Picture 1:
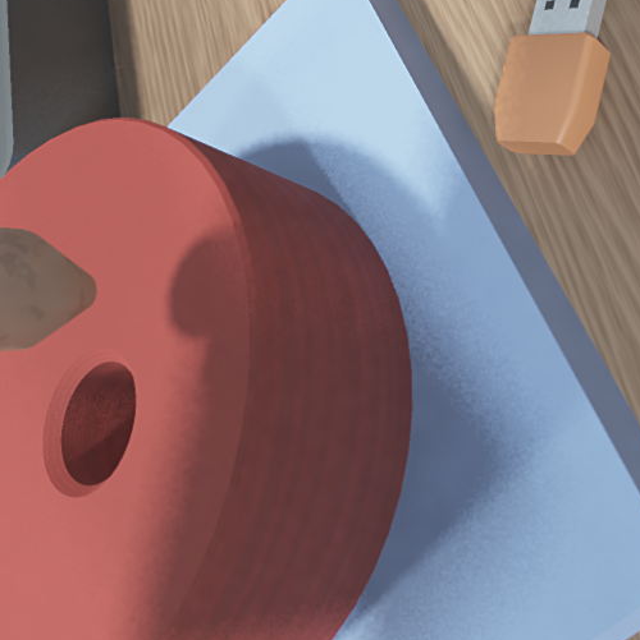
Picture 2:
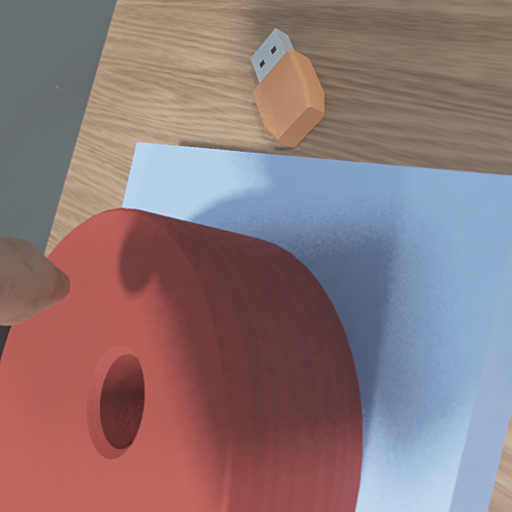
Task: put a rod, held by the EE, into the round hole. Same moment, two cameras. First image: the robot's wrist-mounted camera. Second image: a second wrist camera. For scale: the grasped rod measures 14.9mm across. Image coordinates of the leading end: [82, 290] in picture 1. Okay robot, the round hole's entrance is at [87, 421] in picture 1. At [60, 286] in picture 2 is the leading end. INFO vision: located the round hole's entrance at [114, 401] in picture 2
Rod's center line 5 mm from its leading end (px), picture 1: [47, 290]
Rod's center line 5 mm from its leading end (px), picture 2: [34, 284]
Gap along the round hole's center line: 12.0 mm
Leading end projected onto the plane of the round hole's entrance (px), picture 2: [124, 294]
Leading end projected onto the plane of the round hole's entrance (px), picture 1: [165, 310]
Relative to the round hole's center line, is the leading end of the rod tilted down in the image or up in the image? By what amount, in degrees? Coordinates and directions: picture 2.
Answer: 3° up
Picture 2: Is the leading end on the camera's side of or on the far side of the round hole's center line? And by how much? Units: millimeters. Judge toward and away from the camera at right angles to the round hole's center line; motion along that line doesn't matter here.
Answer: 0.9 mm to the far side
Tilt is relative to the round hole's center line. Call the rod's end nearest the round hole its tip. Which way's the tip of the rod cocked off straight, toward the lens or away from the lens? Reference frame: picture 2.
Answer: Away
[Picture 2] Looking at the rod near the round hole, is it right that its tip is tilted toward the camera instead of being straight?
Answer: No
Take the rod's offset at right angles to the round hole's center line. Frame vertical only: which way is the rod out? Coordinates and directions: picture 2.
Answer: Toward the top
